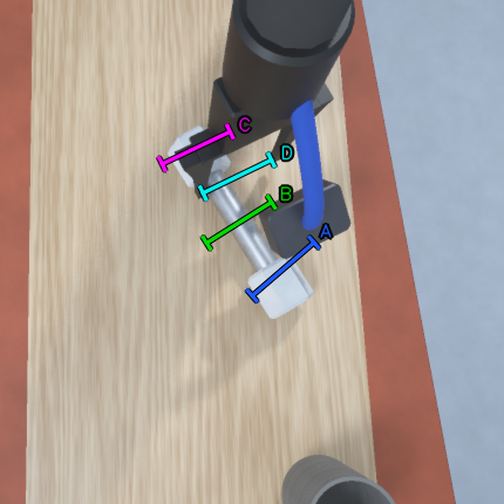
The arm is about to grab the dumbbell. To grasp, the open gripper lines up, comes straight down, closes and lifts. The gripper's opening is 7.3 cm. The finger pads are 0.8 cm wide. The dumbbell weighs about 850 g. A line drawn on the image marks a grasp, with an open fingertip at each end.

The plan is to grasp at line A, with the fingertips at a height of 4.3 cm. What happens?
The fingers miss it, and close on air.
